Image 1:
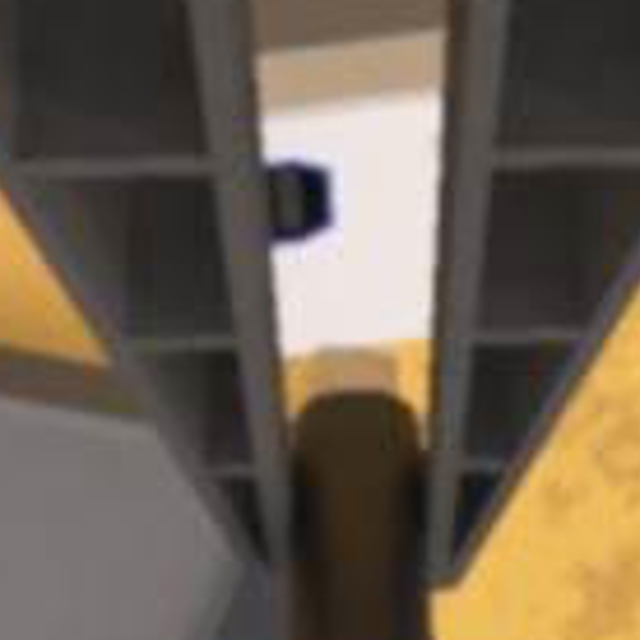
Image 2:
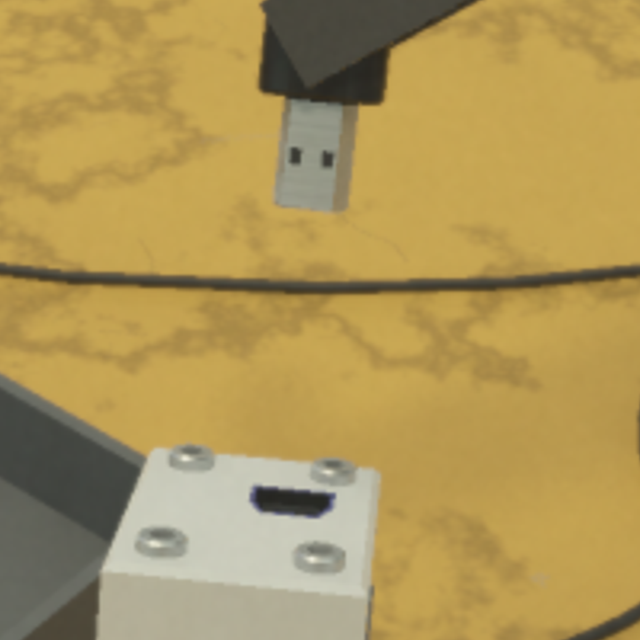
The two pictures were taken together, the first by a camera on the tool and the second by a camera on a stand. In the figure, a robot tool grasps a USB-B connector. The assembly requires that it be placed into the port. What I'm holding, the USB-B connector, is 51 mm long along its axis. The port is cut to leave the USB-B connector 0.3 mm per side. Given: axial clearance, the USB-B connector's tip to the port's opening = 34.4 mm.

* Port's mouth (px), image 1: (290, 202)
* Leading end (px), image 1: (356, 384)
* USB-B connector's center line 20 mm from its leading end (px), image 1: (358, 511)
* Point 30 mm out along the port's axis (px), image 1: (337, 353)
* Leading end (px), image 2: (309, 208)
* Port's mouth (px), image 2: (291, 502)
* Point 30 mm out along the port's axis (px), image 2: (313, 246)
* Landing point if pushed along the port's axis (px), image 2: (284, 504)
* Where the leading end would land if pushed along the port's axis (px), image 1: (299, 208)
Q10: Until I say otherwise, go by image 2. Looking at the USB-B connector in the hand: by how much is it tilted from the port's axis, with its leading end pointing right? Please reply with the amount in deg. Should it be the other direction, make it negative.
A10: -1
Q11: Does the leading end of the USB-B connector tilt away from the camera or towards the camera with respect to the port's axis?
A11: Towards
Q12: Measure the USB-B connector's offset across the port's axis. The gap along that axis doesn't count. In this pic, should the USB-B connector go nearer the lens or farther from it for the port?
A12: Farther
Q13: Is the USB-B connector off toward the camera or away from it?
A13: toward
